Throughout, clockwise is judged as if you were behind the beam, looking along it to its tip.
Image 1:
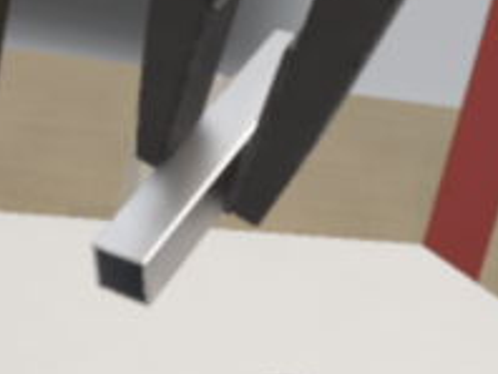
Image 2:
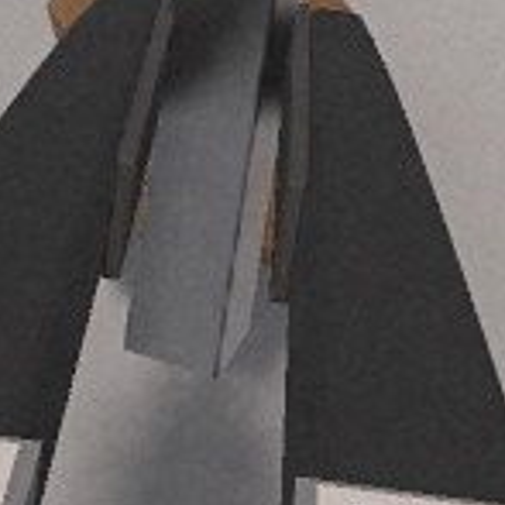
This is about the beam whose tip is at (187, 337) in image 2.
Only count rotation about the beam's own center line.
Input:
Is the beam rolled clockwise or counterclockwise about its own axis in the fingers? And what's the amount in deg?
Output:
16° clockwise

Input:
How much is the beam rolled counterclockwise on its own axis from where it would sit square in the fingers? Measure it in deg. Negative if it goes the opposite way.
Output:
-16
